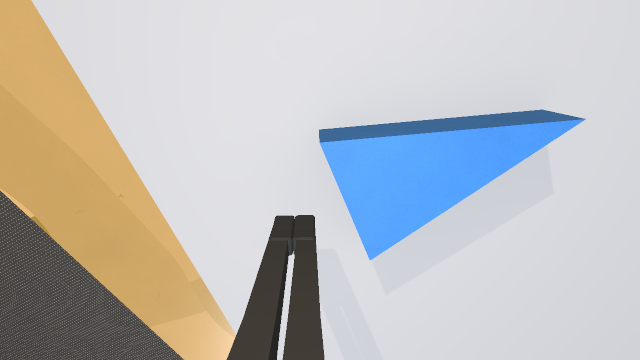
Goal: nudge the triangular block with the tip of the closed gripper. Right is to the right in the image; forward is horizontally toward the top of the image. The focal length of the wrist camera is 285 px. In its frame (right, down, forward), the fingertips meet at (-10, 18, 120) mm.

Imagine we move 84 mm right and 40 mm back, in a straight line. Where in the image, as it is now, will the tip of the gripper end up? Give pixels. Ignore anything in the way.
(474, 294)

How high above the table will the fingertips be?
14 mm

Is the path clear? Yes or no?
No

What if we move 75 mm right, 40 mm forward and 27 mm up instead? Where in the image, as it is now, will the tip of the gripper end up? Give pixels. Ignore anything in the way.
(551, 148)

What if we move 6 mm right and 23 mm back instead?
(310, 267)

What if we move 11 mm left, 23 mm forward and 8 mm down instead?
(268, 164)

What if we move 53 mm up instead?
(280, 336)
